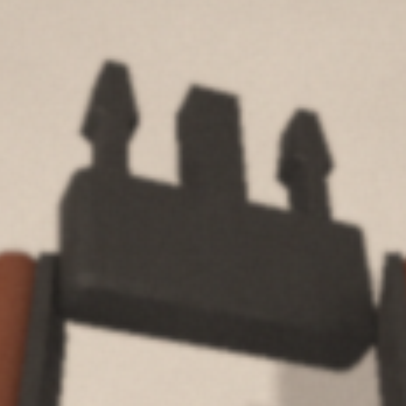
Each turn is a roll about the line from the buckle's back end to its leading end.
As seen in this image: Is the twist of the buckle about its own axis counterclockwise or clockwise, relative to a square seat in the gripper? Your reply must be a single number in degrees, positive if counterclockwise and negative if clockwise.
-22

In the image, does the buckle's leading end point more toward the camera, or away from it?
away

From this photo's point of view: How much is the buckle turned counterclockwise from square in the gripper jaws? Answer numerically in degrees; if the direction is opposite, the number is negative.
-22

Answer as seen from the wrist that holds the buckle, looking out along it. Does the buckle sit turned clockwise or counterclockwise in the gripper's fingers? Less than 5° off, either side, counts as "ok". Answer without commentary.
clockwise
